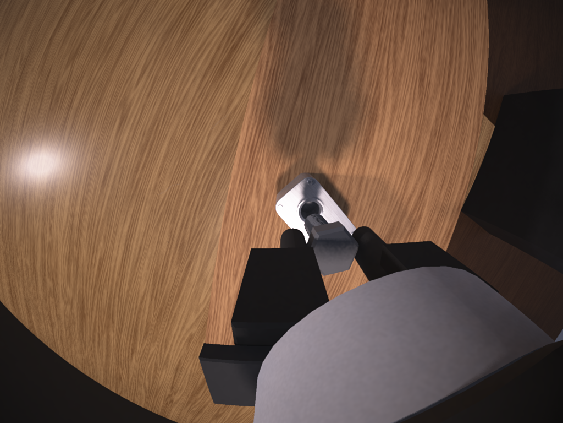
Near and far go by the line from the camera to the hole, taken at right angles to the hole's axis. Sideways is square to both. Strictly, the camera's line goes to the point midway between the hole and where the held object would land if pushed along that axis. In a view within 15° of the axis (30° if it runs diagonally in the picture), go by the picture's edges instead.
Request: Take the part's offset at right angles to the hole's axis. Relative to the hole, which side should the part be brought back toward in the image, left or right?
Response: Right
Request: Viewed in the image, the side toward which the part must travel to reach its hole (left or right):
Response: Right
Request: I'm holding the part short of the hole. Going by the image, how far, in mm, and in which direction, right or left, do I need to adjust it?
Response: 1.4 mm, right
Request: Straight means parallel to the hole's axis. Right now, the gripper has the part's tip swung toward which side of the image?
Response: Left
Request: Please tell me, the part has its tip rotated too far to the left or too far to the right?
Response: Too far to the left.
